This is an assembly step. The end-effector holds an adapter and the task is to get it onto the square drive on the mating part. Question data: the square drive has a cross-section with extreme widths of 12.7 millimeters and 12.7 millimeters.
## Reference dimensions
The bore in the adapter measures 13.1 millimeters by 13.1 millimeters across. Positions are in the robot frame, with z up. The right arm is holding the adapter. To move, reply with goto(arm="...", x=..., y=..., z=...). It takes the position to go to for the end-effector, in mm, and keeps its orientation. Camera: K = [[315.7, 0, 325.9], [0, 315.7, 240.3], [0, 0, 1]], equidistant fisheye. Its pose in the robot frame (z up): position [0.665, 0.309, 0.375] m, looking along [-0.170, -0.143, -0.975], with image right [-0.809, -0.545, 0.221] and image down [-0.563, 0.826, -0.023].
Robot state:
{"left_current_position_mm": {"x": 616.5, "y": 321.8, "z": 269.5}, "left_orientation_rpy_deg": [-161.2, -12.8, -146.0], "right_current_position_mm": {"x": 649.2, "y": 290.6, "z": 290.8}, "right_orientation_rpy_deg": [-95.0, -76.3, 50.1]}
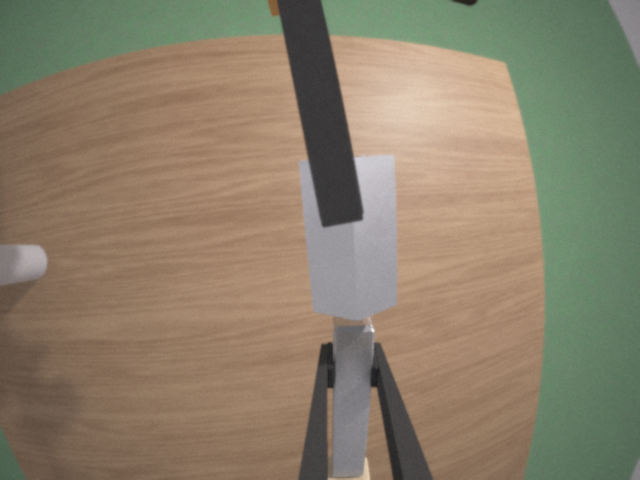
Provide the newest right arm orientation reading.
[-95.0, -76.3, 50.1]
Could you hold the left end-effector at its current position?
goto(arm="left", x=616.5, y=321.8, z=269.5)
